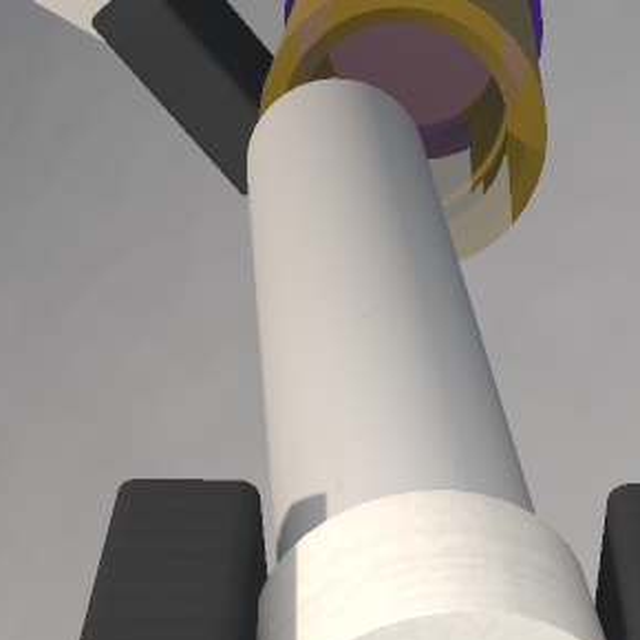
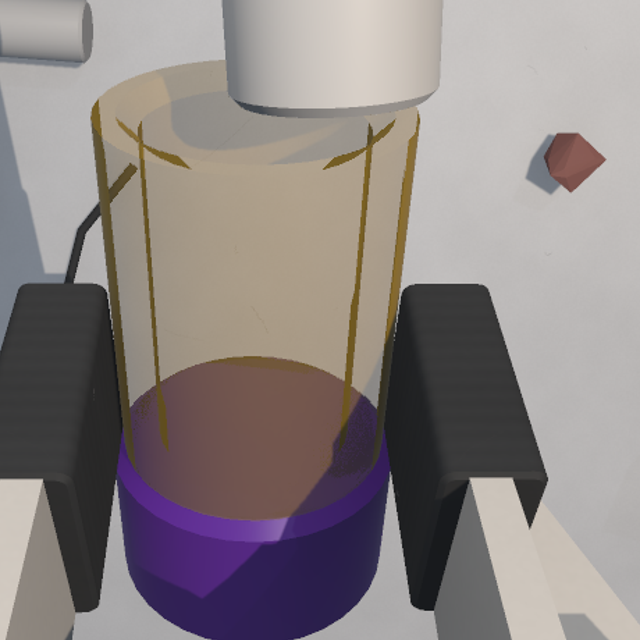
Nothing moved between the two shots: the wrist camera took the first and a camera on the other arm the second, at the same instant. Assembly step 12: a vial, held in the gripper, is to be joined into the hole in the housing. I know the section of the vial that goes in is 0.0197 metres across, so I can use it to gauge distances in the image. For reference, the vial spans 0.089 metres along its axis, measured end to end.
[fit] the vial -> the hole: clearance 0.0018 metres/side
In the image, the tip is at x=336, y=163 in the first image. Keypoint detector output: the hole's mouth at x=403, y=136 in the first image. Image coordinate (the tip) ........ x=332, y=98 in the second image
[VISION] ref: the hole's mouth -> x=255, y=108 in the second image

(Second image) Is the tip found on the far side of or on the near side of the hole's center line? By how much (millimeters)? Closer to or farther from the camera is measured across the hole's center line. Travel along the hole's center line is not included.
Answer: 2.7 mm to the near side
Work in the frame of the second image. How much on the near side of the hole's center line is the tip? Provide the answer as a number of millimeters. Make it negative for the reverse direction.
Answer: 2.7
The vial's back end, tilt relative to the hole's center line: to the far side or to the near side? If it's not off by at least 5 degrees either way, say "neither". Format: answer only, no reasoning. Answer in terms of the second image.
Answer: Far side
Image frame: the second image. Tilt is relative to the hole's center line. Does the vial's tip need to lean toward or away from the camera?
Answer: It needs to lean away from the camera.
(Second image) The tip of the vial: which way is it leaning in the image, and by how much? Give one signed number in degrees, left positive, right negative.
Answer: -4°
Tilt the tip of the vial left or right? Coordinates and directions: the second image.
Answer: Left
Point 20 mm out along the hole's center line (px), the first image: x=397, y=202
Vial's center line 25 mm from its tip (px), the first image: x=356, y=271
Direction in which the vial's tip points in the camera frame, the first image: [-0.16, -0.65, 0.75]
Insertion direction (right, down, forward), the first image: [-0.01, -0.59, 0.81]
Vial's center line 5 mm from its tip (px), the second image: x=332, y=42
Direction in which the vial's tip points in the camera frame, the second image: [0.05, 0.89, 0.46]
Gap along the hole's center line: 2.1 mm
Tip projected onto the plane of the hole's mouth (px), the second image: x=331, y=120
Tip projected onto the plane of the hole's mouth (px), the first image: x=337, y=156
